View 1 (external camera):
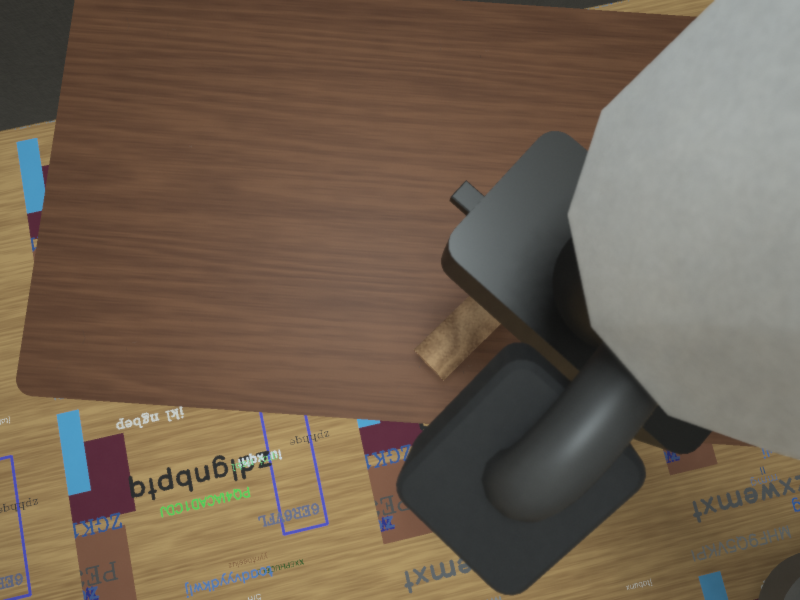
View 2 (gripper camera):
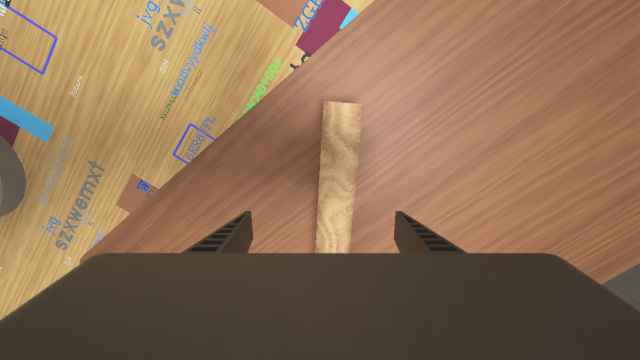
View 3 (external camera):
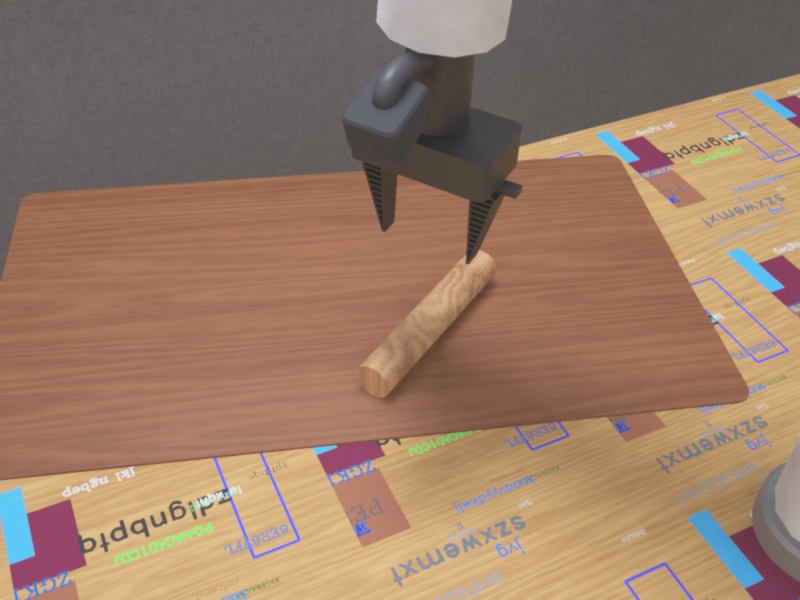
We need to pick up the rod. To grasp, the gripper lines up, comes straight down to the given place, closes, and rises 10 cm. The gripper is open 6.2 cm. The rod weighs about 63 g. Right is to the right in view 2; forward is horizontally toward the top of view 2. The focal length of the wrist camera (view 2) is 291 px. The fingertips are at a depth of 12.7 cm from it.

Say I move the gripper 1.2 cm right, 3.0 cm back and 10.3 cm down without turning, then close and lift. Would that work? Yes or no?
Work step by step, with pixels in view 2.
Open fingertips: (299, 204) and (376, 204)
Their height above the table: 1.6 cm
Way in: clear.
The fingers overlap it by 1.3 cm from their tips.
Width at the pads: 2.8 cm
Once gripped, the pads press on it about 5° from head-on.
Weight: about 63 g
Center of mass: (335, 203), 0.0 cm horizontally from the middle of where it's gripped
The pads can hold that.
Answer: Yes
